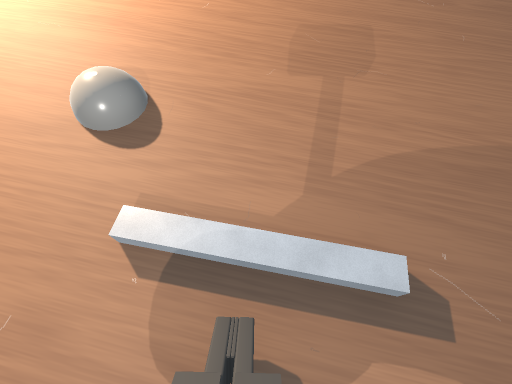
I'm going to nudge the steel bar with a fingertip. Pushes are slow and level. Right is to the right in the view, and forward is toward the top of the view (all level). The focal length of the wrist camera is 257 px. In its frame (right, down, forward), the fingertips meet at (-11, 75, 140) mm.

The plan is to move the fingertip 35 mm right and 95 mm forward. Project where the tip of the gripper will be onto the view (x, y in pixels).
(288, 180)

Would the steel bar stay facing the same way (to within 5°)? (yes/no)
no

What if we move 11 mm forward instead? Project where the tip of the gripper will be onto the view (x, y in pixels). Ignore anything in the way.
(236, 306)

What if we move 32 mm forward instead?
(237, 269)
